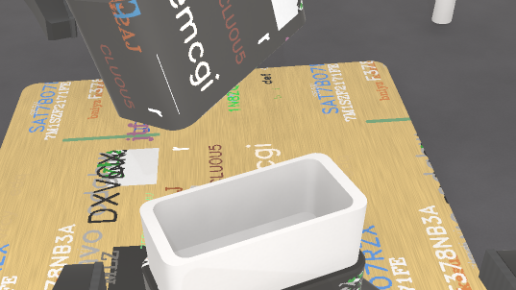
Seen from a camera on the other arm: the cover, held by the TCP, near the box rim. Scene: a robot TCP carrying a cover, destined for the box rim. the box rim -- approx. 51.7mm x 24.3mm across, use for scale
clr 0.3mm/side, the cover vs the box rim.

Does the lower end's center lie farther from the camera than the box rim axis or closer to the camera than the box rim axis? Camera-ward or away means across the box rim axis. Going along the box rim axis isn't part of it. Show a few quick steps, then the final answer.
Lower end at [213, 65], box rim at [251, 204]
Gap along the axis ≈ 15.7 mm
Pushed straight on, it lands at [215, 115]
Its miss has a component of 90.0 px farther from the camera
Scale that way ≈ 2.26 px/mm
Offset = 90.0 / 2.26 = 39.8 mm
Answer: Farther
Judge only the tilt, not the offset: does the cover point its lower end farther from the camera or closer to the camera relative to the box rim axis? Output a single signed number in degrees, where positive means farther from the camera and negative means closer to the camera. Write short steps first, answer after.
Lower end at [213, 65]
10 mm back along its center line: [202, 32]
If it were straight, that would be at [211, 30]
The difference has a component of 0.2 px farther from the camera
At about 1.75 px/mm, that's 0.2 / 1.75 = 0.1 mm
Its back end leans asin(0.1 / 10) = 1° that way, so its lower end points closer to the camera
Answer: -1
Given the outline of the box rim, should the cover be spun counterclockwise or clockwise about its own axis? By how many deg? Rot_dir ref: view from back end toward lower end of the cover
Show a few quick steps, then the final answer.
Across its lower end, its midline runs from [144, 124] to [273, 14]
Matched to the box rim, that would run from [121, 109] to [303, 22]
So it's rolled about 27° counterclockwise
Answer: Clockwise, 27°
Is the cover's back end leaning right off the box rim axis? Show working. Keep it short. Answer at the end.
Lower end at [213, 65]
10 mm back along its center line: [202, 32]
If it were straight, that would be at [211, 30]
The difference has a component of 9.0 px left
At about 3.84 px/mm, that's 9.0 / 3.84 = 2.3 mm
Its back end leans asin(2.3 / 10) = 13° that way, so its lower end points right
Answer: No
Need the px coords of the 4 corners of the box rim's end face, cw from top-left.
[135, 204], [322, 150], [373, 204], [167, 269]
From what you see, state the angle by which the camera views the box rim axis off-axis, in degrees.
49°
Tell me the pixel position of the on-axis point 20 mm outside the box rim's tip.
[251, 135]
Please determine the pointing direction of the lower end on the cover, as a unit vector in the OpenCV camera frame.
[0.31, 0.70, 0.65]
